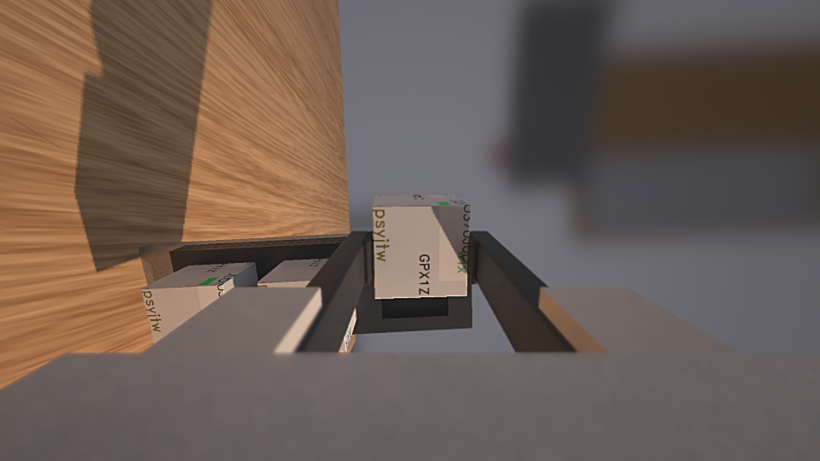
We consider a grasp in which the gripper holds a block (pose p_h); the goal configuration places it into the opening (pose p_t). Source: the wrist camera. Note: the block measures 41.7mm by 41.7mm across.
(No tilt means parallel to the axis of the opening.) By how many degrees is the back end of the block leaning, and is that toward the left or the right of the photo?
3°, toward the right.
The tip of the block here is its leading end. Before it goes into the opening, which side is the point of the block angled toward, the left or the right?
It's angled toward the left.
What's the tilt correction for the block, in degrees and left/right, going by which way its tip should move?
3° right
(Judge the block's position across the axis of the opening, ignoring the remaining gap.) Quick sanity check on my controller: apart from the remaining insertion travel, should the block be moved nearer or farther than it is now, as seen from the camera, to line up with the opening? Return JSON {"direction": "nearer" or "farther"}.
{"direction": "farther"}
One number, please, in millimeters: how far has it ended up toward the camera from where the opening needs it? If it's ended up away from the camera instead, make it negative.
+38.2 mm
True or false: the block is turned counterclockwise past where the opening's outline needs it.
False
